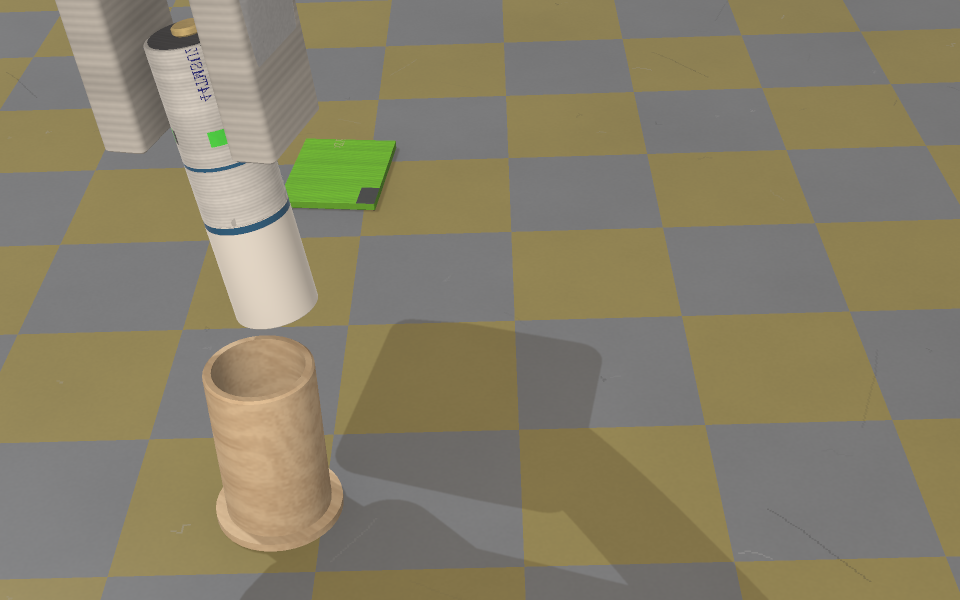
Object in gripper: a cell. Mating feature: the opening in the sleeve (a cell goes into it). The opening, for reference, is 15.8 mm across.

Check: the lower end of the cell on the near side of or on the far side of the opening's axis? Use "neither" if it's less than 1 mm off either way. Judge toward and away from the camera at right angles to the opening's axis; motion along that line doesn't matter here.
Far side
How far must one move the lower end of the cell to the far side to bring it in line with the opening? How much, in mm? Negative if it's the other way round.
-8.1
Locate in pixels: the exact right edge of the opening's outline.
(305, 359)
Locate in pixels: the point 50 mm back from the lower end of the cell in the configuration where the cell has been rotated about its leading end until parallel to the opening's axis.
(237, 33)
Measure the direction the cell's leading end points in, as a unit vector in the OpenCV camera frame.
[0.19, 0.84, 0.51]
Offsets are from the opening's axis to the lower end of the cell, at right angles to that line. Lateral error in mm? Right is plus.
4.7 mm
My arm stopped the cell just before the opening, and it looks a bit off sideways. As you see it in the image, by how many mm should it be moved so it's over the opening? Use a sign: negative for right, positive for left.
+4.7 mm
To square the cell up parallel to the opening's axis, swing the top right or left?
Right
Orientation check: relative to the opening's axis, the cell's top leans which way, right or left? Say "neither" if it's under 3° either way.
Left
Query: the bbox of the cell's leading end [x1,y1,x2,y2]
[236, 285, 318, 331]
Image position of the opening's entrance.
(258, 367)
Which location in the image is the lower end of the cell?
(277, 307)
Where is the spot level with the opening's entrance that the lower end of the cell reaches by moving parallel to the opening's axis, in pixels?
(281, 335)
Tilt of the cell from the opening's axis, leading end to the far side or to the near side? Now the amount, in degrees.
Near side, 6°
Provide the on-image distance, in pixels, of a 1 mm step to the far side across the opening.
3.6
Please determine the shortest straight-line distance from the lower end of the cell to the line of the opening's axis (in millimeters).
9.3 mm
